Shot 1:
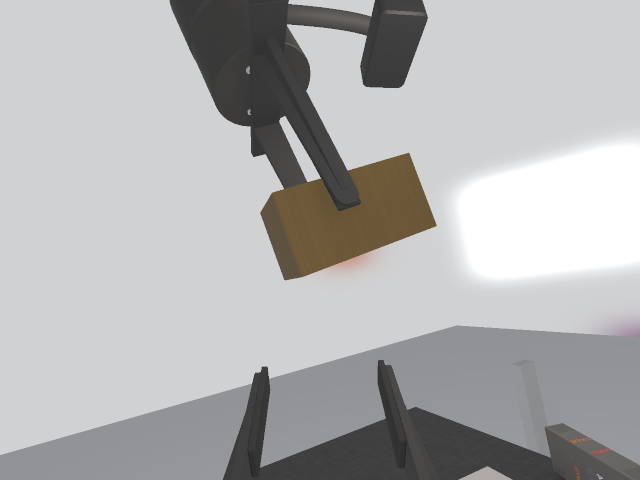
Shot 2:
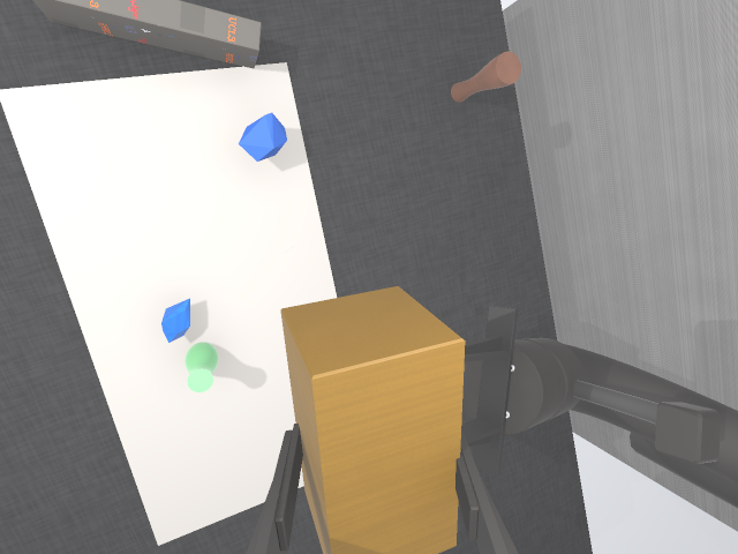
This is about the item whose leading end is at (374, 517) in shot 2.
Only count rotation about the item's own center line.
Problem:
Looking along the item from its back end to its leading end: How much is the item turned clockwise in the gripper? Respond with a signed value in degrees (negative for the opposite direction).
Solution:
-19.4

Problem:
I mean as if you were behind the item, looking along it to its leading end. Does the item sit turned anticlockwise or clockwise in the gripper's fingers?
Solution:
Anticlockwise

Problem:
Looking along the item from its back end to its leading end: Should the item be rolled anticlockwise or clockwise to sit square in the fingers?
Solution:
Clockwise

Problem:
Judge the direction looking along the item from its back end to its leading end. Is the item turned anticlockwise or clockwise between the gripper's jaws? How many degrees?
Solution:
19.4 degrees anticlockwise
